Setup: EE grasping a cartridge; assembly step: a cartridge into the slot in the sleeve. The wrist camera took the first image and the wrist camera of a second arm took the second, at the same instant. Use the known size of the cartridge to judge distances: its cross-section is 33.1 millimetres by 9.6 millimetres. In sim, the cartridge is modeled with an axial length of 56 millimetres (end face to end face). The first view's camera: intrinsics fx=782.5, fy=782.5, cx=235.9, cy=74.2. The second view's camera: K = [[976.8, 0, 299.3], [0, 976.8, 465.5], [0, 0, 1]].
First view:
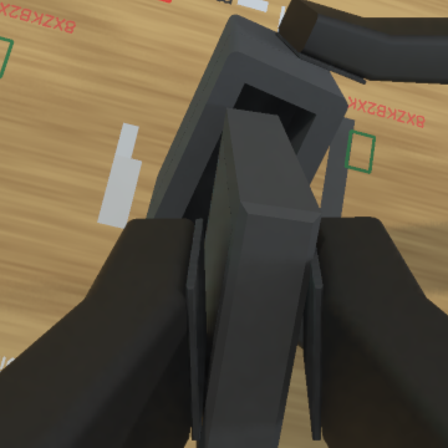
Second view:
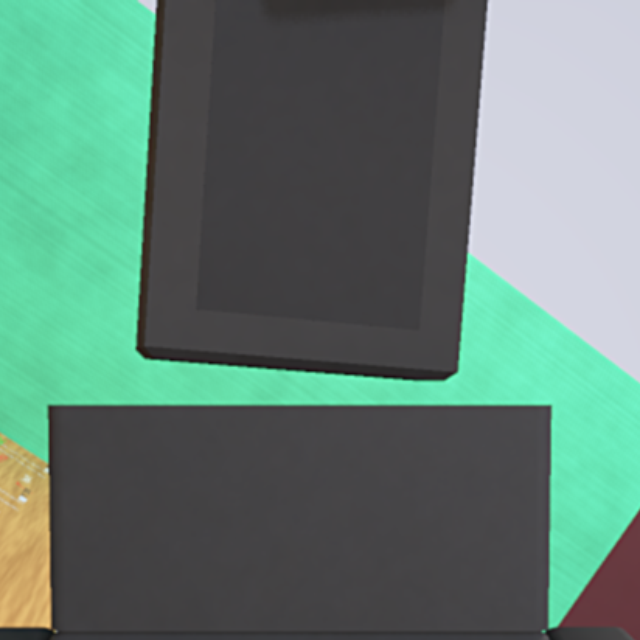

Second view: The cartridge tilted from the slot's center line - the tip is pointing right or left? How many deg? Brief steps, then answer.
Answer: Tip at [295, 370]
30 mm back along its center line: [315, 83]
If it were straight, that would be at [295, 83]
The difference has a component of 20.1 px right
At about 9.55 px/mm, that's 20.1 / 9.55 = 2.1 mm
Its rear end leans asin(2.1 / 30) = 4° that way, so its tip points left
=> Left, 4°

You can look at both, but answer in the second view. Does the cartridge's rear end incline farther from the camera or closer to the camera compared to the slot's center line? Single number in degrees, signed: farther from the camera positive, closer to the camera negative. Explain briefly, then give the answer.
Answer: Tip at [295, 370]
30 mm back along its center line: [315, 83]
If it were straight, that would be at [295, 83]
The difference has a component of 0.8 px closer to the camera
At about 3.22 px/mm, that's 0.8 / 3.22 = 0.2 mm
Its rear end leans asin(0.2 / 30) = 0° that way
=> 0

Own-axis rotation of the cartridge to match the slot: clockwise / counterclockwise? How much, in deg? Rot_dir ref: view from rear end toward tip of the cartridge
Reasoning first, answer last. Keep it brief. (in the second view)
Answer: Across its tip, its midline runs from [149, 358] to [431, 381]
Matched to the slot, that would run from [149, 360] to [441, 380]
So it's rolled about 15° counterclockwise
=> Clockwise, 15°

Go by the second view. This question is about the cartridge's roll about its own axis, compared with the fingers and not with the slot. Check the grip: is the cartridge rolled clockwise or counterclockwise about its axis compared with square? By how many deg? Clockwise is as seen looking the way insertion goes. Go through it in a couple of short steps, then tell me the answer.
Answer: Across its tip, its midline runs from [149, 358] to [431, 381]
Square in the fingers, that would run from [154, 358] to [420, 381]
So it's rolled about 10° clockwise
=> Clockwise, 10°

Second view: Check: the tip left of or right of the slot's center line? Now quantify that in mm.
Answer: Left, 0.4 mm
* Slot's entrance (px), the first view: [238, 187]
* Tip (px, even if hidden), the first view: [237, 196]
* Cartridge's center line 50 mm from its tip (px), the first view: [254, 320]
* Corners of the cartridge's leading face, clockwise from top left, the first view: [230, 112], [271, 118], [243, 276], [204, 271]
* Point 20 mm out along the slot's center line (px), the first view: [239, 229]
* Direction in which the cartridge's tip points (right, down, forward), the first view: [-0.04, -0.16, 0.99]
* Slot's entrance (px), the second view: [299, 405]
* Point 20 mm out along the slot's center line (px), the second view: [299, 216]
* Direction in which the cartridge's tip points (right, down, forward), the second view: [-0.07, 1.00, 0.06]
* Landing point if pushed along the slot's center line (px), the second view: [295, 405]
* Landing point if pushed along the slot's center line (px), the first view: [237, 188]

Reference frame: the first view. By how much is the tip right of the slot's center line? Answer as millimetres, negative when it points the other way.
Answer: -0.2
